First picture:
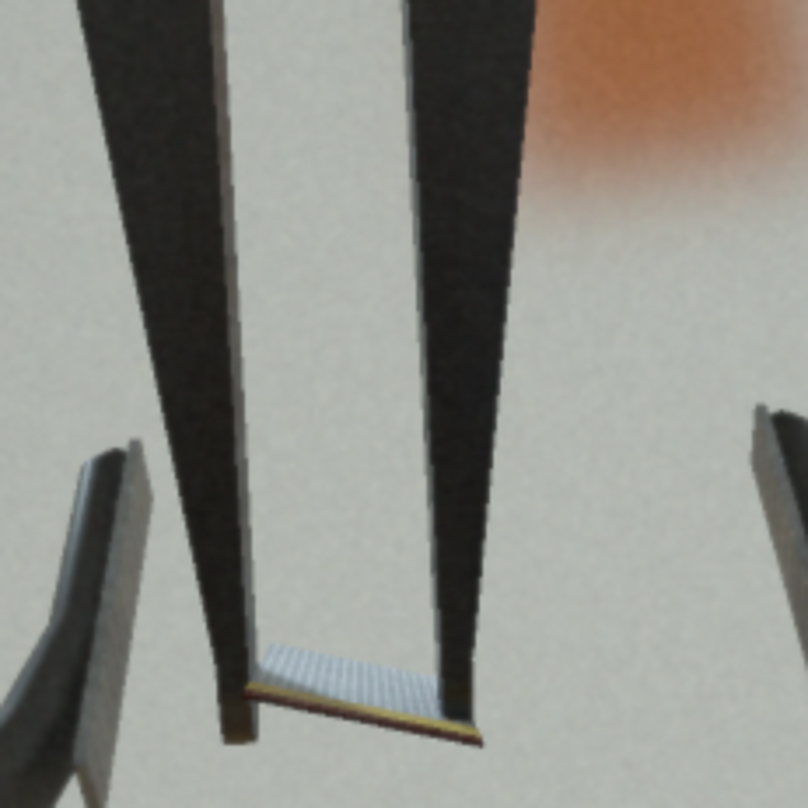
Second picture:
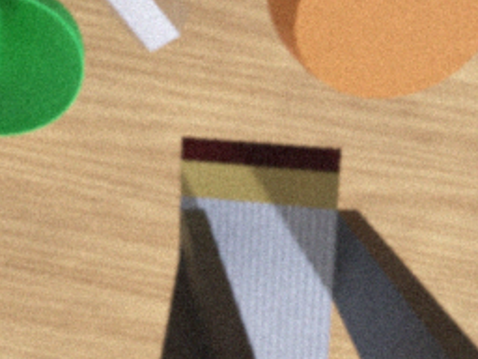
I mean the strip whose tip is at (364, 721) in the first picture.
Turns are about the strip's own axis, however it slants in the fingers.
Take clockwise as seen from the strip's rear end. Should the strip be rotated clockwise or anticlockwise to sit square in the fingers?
clockwise
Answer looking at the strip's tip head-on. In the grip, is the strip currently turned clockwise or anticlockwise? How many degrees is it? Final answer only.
clockwise, 16°
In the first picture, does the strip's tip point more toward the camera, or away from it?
toward
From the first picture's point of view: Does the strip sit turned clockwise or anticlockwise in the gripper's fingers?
clockwise
